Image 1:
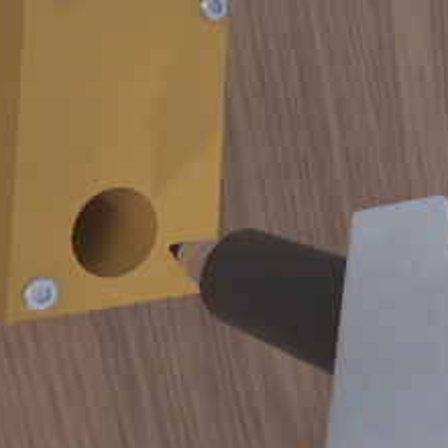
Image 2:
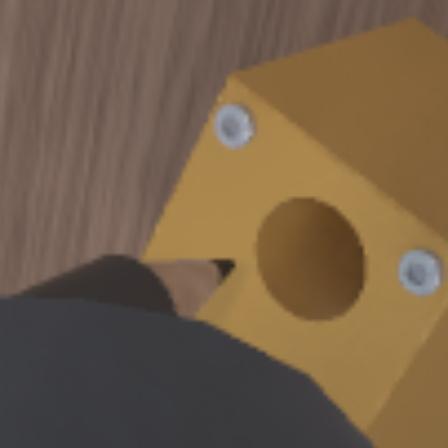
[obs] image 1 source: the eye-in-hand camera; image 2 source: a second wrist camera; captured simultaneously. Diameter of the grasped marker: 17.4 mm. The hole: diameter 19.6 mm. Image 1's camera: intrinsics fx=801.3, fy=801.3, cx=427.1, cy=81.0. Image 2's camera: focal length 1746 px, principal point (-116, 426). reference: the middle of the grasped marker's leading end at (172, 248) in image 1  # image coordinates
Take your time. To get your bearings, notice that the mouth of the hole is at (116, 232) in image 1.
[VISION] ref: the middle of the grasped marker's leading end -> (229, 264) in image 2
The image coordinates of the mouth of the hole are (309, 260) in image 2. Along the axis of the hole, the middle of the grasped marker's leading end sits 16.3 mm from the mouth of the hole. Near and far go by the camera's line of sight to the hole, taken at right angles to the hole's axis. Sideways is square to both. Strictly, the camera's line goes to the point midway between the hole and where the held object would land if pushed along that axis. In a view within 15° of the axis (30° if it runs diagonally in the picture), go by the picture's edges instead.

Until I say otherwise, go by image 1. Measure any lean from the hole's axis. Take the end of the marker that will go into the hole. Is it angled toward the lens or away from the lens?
Away from the lens
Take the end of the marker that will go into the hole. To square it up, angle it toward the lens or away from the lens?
Toward the lens
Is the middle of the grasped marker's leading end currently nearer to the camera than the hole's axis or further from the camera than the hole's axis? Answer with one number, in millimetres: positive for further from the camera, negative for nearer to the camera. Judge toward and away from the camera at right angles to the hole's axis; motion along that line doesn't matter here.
4.2
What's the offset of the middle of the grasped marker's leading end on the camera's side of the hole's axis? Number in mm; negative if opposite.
-4.2
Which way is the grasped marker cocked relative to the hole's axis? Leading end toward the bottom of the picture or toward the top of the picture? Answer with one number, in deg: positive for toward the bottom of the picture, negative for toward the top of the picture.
-3.3
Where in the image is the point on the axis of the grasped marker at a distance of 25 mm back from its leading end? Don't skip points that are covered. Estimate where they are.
(237, 273)
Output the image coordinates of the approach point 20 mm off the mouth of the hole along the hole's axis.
(165, 245)
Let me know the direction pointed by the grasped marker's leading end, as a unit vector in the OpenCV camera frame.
[-0.71, -0.04, 0.71]
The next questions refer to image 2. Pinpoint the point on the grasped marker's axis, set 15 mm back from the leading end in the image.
(172, 292)
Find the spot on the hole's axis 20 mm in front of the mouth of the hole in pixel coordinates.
(230, 295)
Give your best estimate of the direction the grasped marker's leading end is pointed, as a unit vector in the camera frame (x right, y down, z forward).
[0.67, -0.33, 0.67]
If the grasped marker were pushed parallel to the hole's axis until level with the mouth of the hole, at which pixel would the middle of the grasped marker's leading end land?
(294, 237)
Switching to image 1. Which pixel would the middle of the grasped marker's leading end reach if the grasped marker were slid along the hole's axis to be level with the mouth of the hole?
(132, 237)
